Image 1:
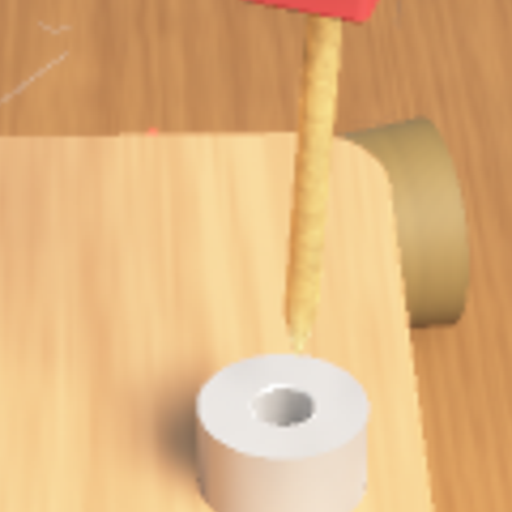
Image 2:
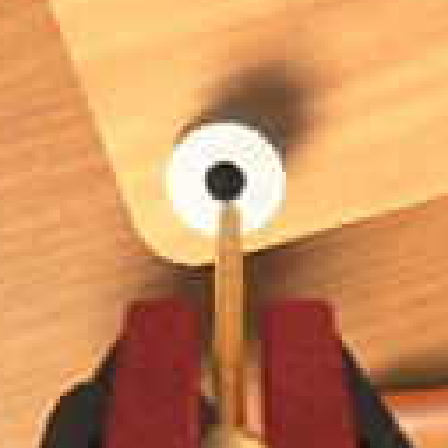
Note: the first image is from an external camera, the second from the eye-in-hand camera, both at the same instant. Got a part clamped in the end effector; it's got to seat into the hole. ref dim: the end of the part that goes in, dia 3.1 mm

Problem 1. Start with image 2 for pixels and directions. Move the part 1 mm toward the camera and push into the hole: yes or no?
No. Tilt the part's tail end 2° left and 2° toward the camera, pivoting on its tip. Then make that move, and push it straight in.
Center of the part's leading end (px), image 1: (297, 354)
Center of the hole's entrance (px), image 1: (283, 405)
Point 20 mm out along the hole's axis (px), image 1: (286, 223)
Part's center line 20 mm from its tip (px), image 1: (312, 166)
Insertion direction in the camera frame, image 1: [-0.04, 0.80, 0.59]
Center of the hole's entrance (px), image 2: (225, 181)
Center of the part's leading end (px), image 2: (229, 201)
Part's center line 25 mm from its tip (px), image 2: (229, 282)
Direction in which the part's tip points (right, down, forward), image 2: [0.00, -0.49, 0.87]
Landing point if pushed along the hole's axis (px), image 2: (230, 188)
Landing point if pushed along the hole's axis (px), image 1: (296, 402)
